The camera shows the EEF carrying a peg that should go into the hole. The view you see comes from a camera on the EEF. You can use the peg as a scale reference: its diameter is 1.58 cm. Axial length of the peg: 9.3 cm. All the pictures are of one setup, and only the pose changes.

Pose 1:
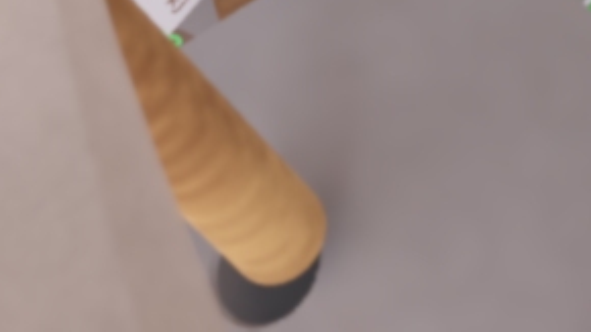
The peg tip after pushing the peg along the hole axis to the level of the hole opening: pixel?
(291, 244)

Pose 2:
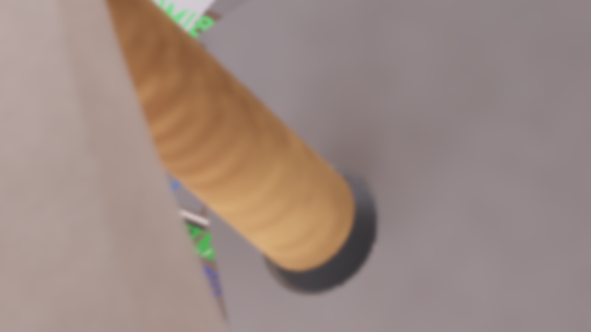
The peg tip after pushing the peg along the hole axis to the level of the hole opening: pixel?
(318, 227)

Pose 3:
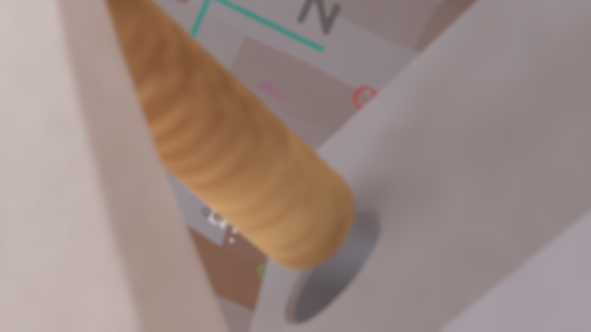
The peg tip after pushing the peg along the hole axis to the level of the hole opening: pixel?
(335, 244)

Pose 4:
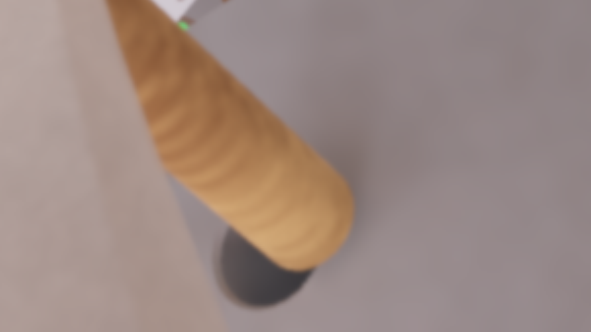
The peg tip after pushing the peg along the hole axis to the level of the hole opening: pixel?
(310, 220)
